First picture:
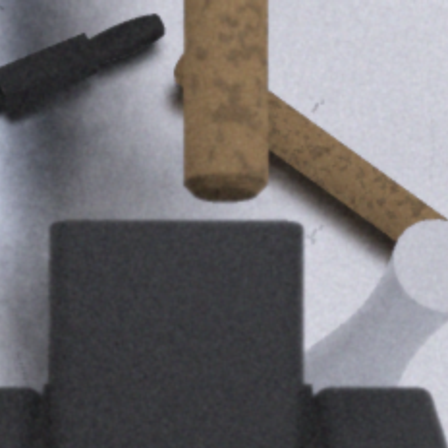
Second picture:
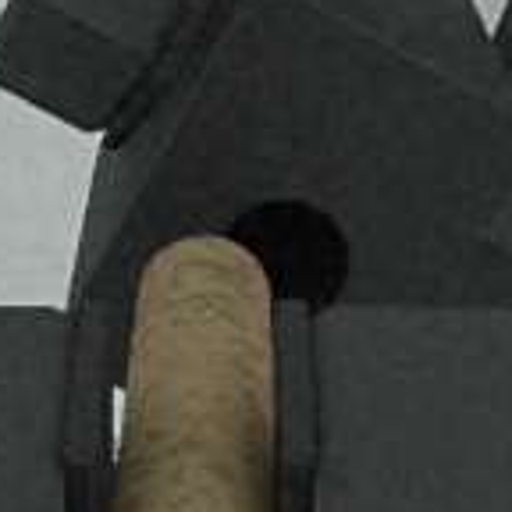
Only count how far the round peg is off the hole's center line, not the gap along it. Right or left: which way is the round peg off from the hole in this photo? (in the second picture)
It's off to the left.
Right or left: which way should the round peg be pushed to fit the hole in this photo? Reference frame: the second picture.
It should be pushed to the right.
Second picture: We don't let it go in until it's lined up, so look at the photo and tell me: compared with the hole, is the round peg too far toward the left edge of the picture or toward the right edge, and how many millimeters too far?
Toward the left edge, 5.9 mm
